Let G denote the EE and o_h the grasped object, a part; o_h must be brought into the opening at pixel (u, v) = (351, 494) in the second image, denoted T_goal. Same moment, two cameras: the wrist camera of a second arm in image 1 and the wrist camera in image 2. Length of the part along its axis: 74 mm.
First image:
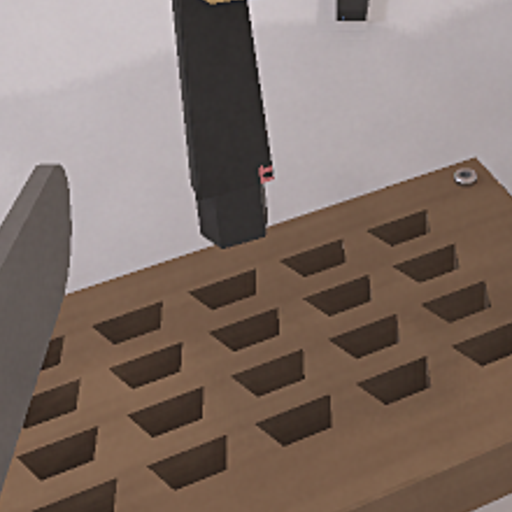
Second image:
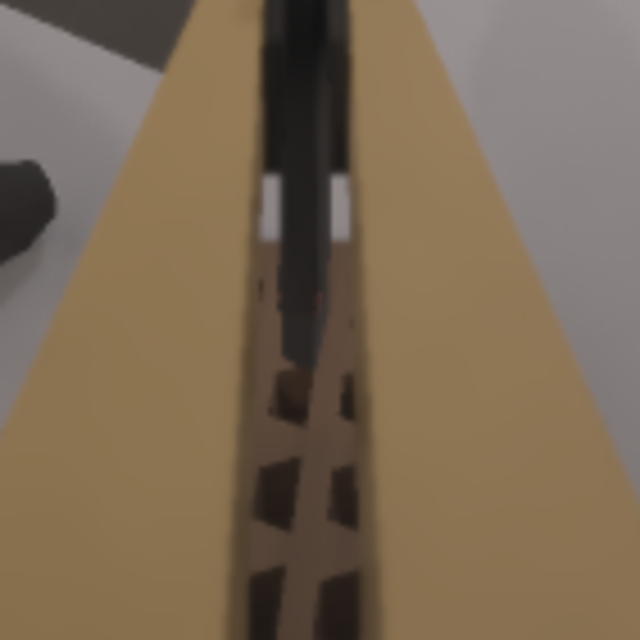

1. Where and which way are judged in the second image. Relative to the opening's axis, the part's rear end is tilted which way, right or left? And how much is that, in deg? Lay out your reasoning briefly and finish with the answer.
Bottom at x=304, y=340
30 mm back along its center line: x=305, y=145
If it were straight, that would be at x=283, y=143
The difference has a component of 21.8 px right
At about 8.39 px/mm, that's 21.8 / 8.39 = 2.6 mm
Its rear end leans asin(2.6 / 30) = 5° that way, so its bottom points left
Answer: 5° right

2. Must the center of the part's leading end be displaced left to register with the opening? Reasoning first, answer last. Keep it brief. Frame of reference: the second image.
Bottom at x=304, y=340, opening at x=351, y=494
Gap along the axis ≈ 24.2 mm
Pushed straight in, it lands at x=320, y=484
Its miss has a component of 29.4 px left
Scale that way ≈ 7.6 px/mm
Offset = 29.4 / 7.6 = 3.9 mm
Answer: No

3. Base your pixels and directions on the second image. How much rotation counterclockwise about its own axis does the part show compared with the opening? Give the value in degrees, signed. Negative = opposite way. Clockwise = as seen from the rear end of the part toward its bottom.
-4

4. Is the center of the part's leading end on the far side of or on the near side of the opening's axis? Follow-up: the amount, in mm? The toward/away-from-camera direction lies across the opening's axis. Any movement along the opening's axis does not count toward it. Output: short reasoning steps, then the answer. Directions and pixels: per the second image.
The second image: bottom at x=304, y=340, opening at x=351, y=494
The first image: bottom at x=239, y=235, opening at x=250, y=331
Let g be the gap along the axis, d the offset away from the second image's camera, and s the offset to the right in the second image
s ≈ -3.9 mm
In the second image it looks 17.7 mm out along the axis: 0.67 g + 0.75 d + 0.01 s = 17.7
In the first image it looks 13.7 mm out along the axis: 0.7 g - 0.34 d + 0.63 s = 13.7
Solving: g = 24.1 mm, d = 2.1 mm
Answer: 2.1 mm to the far side

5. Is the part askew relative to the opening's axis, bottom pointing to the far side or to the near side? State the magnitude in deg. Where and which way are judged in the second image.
1° to the far side
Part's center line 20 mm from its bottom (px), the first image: x=224, y=118
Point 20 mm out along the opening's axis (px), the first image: x=240, y=236
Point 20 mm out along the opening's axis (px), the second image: x=339, y=376
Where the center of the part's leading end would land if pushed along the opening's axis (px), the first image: x=251, y=352

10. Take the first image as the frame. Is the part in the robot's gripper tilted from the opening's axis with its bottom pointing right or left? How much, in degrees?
1° right
